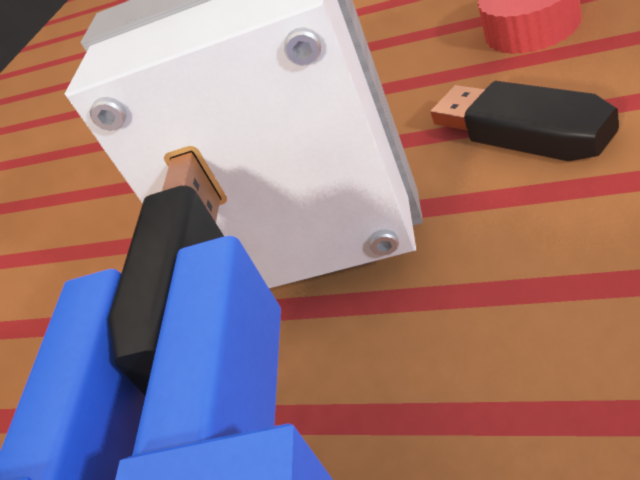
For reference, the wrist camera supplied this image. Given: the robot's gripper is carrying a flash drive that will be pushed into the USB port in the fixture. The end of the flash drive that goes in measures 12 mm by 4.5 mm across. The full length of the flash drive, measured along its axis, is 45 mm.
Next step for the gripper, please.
It's lined up and straight, so slide it straight in.
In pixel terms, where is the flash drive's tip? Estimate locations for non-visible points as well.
(196, 179)
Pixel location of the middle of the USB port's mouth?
(196, 179)
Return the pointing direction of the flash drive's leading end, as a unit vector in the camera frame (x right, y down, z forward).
[0.00, -0.68, 0.73]
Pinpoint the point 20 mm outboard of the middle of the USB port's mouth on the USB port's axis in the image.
(180, 252)
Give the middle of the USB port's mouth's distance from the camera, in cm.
13.0 cm
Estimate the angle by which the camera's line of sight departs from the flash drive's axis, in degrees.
39°
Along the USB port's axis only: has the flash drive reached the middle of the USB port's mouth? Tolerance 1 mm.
yes
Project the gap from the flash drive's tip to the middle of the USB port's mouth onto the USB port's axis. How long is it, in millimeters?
0.2 mm
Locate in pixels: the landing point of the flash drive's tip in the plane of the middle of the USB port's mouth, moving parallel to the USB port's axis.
(196, 178)
